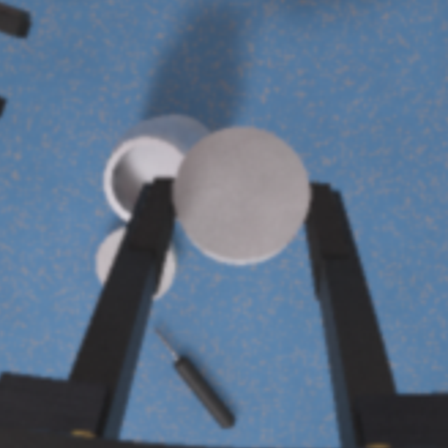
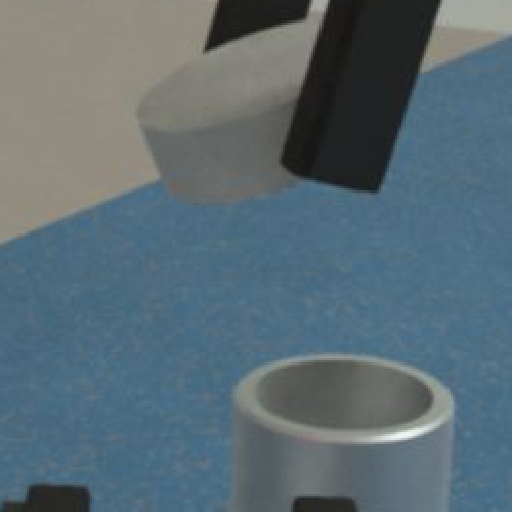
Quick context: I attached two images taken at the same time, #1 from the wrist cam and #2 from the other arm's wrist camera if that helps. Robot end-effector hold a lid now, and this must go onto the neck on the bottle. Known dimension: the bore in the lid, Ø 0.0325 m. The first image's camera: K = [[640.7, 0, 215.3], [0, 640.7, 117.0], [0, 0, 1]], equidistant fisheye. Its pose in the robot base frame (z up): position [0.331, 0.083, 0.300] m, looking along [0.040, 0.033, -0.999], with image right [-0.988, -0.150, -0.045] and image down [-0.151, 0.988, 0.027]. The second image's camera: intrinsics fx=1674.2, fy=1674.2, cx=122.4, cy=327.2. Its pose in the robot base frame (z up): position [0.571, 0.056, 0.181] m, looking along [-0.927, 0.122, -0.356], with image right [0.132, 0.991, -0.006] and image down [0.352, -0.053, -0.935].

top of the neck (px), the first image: (147, 182)
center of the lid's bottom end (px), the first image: (241, 201)
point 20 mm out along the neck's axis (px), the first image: (137, 190)
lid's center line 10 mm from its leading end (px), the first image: (241, 193)
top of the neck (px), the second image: (343, 393)
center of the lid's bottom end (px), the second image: (277, 144)
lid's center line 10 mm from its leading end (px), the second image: (256, 85)
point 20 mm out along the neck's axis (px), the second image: (349, 259)
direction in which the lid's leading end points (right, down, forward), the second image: [0.35, 0.84, 0.41]
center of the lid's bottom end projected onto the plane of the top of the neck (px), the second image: (273, 317)
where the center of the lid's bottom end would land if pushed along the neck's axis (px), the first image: (241, 187)
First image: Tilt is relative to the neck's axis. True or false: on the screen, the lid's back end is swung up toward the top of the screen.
True
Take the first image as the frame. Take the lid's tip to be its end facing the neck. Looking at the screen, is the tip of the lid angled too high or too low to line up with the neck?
Too low
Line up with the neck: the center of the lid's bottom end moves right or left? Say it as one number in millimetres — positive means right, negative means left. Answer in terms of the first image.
-31.5
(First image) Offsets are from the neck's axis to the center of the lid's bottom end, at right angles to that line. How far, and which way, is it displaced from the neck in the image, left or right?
31.5 mm right
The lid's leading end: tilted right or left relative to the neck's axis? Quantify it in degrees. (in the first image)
0.9° left
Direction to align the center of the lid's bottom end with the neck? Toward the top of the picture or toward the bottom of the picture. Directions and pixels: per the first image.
up
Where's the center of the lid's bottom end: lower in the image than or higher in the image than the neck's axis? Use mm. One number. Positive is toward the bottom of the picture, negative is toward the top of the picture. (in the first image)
+1.5
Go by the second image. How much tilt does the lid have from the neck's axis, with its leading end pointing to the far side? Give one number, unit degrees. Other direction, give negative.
+7.6
